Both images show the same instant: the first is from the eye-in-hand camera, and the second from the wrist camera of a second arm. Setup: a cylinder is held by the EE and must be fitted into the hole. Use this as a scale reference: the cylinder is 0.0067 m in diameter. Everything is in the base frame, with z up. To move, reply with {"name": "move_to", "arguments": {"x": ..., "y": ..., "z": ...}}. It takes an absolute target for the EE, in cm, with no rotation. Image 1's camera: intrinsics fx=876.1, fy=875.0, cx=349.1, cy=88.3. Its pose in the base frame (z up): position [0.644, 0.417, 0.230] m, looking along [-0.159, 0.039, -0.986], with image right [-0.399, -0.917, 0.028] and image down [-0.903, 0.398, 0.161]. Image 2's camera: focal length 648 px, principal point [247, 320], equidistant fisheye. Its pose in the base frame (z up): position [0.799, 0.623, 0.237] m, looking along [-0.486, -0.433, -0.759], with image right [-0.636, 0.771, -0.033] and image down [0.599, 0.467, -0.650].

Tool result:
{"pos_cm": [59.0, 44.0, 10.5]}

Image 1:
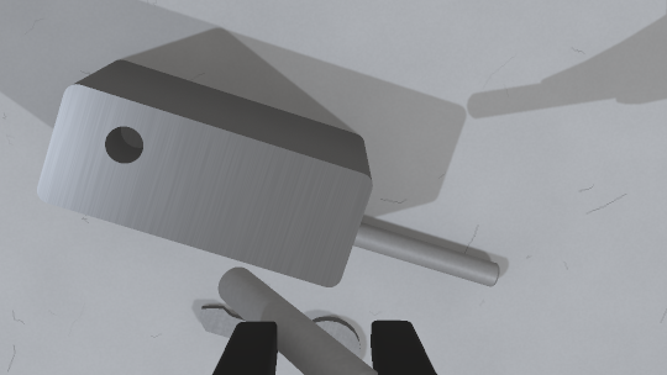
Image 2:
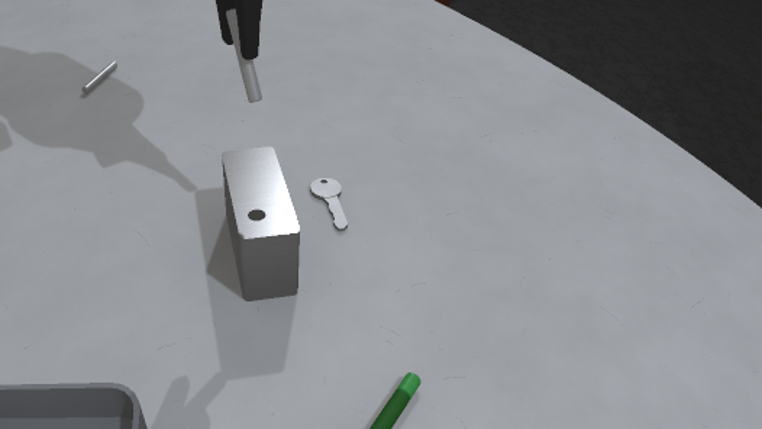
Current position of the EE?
[59.0, 44.0, 10.5]
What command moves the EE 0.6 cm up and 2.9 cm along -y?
{"name": "move_to", "arguments": {"x": 59.0, "y": 41.1, "z": 11.1}}
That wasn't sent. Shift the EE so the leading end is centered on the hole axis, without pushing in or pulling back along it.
{"name": "move_to", "arguments": {"x": 61.5, "y": 46.0, "z": 10.5}}
